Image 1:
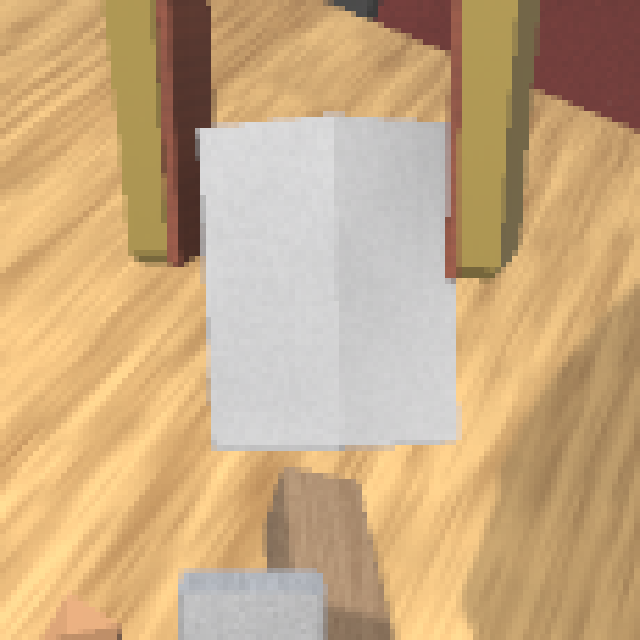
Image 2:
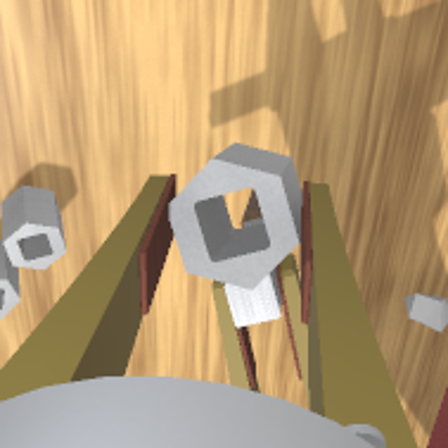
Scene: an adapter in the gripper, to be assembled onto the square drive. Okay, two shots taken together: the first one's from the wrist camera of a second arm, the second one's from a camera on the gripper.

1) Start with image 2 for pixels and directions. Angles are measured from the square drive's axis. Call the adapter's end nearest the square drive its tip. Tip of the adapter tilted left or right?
Right
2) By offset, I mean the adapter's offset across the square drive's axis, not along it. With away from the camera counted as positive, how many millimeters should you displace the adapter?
29.4 mm
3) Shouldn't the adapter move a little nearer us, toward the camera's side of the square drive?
No
